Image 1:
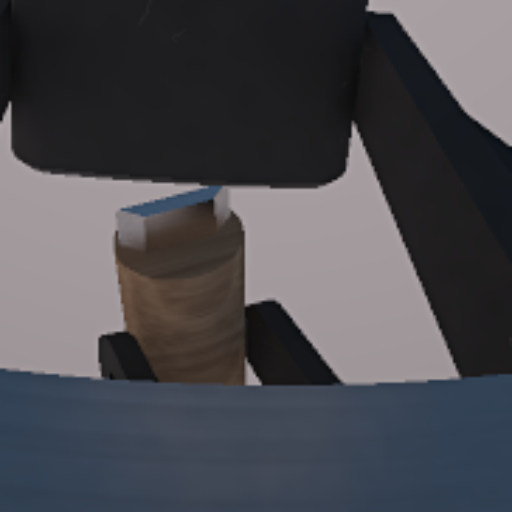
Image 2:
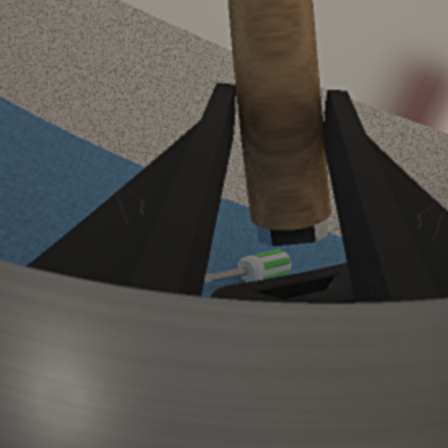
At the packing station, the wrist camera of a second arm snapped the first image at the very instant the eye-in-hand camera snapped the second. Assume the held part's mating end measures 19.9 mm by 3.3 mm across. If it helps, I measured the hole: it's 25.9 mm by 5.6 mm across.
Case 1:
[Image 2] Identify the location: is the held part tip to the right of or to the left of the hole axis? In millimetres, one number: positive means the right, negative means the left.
-3.2
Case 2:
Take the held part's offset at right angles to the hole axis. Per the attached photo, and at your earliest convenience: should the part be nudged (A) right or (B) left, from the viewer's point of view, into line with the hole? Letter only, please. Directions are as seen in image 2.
A
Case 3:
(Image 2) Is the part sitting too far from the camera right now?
Yes
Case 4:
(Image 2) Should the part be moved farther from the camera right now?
No
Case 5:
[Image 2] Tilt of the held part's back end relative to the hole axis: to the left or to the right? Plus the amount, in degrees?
10.0° left
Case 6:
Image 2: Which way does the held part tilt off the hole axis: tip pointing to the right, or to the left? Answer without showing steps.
Right
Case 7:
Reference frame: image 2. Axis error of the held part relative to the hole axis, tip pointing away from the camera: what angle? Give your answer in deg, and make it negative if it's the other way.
-8.2
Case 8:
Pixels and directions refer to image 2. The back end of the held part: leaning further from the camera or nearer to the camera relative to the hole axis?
Further
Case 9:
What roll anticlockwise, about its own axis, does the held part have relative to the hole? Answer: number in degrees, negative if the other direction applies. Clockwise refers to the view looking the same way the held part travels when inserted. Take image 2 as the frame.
-20.3
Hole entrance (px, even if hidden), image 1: [180, 166]
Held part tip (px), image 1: [176, 201]
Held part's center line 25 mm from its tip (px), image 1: [183, 293]
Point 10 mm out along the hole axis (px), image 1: [177, 218]
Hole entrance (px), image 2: [300, 287]
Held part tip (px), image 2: [293, 242]
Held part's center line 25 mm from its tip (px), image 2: [285, 162]
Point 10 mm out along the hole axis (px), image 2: [303, 261]
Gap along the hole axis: 11.7 mm
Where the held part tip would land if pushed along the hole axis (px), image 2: [290, 272]
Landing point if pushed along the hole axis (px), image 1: [179, 142]
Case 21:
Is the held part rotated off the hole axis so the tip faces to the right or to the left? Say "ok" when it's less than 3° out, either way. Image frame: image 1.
Left
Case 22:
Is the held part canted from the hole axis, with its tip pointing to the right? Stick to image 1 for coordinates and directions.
No
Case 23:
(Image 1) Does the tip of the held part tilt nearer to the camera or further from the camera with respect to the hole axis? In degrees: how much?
11.9° nearer
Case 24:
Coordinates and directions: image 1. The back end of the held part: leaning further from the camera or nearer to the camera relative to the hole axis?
Further
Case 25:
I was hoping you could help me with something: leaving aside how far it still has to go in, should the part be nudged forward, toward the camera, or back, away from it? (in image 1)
forward
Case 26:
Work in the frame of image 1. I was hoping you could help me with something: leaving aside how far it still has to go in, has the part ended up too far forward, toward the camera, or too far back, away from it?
back
